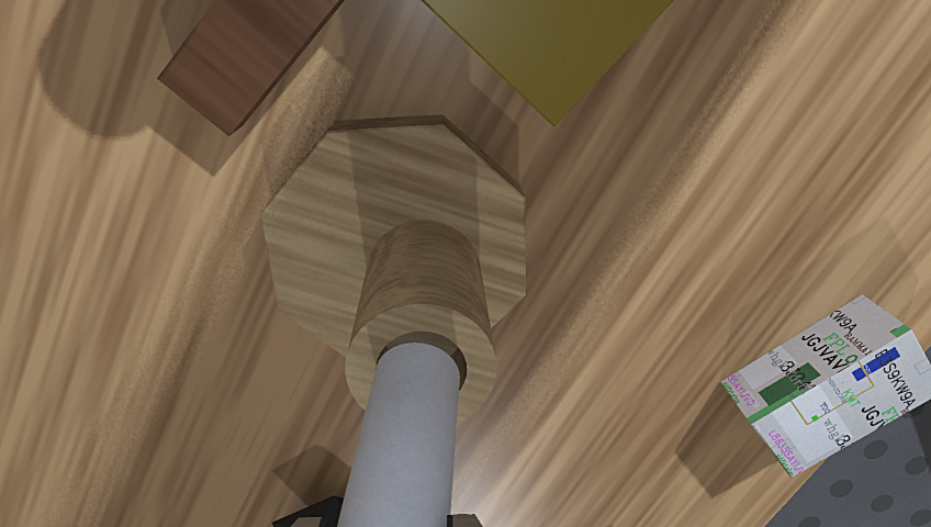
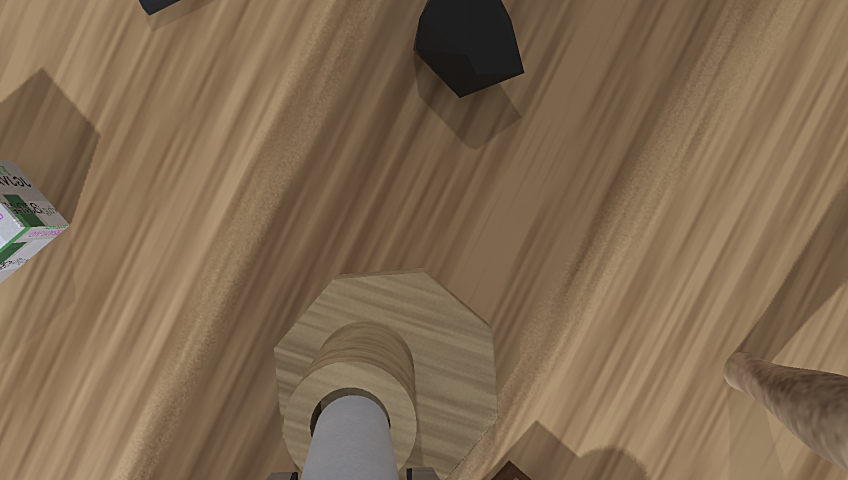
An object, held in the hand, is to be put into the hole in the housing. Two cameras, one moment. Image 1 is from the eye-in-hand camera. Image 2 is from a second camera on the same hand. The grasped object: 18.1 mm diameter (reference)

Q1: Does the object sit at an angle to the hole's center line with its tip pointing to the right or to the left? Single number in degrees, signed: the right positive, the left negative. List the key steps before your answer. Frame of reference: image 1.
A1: Tip at (417, 376)
30 mm back along its center line: (399, 491)
If it were straight, that would be at (414, 477)
The difference has a component of 14.1 px to the left
At about 5.85 px/mm, that's 14.1 / 5.85 = 2.4 mm
Its rear end leans asin(2.4 / 30) = 5° that way, so its tip points to the right
Final answer: 5
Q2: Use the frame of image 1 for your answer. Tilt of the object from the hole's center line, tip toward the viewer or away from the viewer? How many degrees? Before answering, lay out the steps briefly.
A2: Tip at (417, 376)
30 mm back along its center line: (399, 491)
If it were straight, that would be at (414, 477)
The difference has a component of 15.7 px away from the viewer
At about 4.5 px/mm, that's 15.7 / 4.5 = 3.5 mm
Its rear end leans asin(3.5 / 30) = 7° that way, so its tip points toward the viewer
Final answer: 7° toward
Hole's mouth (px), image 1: (421, 370)
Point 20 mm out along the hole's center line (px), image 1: (419, 430)
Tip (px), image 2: (352, 432)
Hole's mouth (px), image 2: (350, 426)
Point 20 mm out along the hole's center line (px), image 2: (341, 462)
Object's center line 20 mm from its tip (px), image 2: (351, 459)
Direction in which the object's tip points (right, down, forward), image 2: [-0.11, 0.06, 0.99]
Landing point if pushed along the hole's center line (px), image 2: (353, 428)
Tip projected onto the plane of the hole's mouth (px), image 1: (417, 369)
